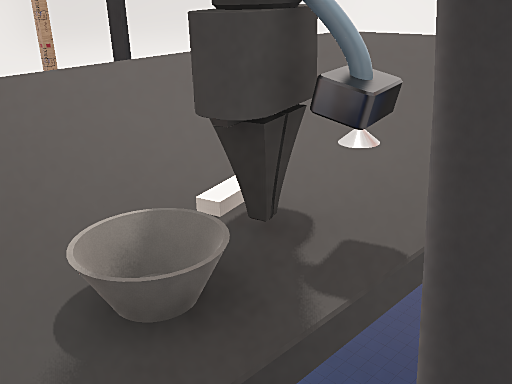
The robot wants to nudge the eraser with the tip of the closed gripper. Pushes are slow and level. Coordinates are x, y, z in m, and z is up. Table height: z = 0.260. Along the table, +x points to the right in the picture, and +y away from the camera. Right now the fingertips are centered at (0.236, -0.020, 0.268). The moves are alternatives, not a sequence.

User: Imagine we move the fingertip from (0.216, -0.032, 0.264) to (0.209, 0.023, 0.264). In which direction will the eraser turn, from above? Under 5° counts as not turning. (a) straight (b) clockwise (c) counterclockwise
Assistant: b

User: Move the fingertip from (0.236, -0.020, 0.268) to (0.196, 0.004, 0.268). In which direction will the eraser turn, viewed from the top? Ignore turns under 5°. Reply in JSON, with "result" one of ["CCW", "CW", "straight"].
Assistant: {"result": "CW"}

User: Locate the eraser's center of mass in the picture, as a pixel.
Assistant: (228, 194)

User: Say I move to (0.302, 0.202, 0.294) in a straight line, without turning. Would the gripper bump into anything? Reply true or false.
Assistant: false

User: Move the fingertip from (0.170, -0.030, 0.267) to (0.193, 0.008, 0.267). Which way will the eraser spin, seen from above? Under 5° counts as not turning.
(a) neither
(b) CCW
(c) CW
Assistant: a

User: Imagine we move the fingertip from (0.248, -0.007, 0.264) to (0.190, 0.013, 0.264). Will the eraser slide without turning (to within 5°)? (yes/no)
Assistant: no
